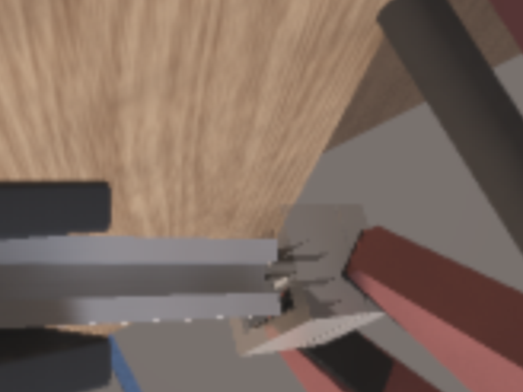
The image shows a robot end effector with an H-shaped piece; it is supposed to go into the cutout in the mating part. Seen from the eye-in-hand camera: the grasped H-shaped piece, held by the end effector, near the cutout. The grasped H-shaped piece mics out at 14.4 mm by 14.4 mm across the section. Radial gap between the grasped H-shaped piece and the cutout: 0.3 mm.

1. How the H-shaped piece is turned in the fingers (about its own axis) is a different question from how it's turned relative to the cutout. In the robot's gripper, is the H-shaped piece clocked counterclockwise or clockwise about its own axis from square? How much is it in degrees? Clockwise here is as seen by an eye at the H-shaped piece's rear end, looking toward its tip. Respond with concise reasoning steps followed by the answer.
Across its tip, its midline runs from (253, 243) to (256, 316)
Square in the fingers, that would run from (256, 242) to (253, 315)
So it's rolled about 9° counterclockwise
So: counterclockwise, 9°
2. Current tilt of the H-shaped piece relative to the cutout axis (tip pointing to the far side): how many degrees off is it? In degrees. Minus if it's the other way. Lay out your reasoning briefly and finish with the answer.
If it were straight, the H-shaped piece would be seen about 50° from end-on
It's seen about 51° from end-on
Its rear end leans 51 - 50 = 1° to the far side, so its tip points to the near side
So: -1
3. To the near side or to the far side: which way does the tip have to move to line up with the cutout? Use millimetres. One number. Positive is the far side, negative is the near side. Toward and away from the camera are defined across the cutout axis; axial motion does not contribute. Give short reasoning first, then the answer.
Tip at (255, 279), cutout at (258, 282)
Gap along the axis ≈ 3.1 mm
Pushed straight in, it lands at (266, 278)
Its miss has a component of 8.8 px to the near side
Scale that way ≈ 3.22 px/mm
Offset = 8.8 / 3.22 = 2.7 mm
So: 2.7
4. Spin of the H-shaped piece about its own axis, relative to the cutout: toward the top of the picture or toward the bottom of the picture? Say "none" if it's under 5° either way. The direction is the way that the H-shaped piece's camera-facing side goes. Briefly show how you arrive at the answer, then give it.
Across its tip, its midline runs from (253, 243) to (256, 316)
Matched to the cutout, that would run from (247, 245) to (263, 314)
So it's rolled about 16° toward the bottom of the picture
So: down
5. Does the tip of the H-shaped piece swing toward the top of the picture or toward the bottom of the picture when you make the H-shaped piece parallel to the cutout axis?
up
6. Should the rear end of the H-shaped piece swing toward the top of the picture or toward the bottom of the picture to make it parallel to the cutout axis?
down
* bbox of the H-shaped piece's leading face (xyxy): [231, 240, 279, 317]
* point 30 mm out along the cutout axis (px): (131, 292)
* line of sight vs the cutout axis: 50°
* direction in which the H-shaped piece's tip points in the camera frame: [0.74, 0.07, 0.67]
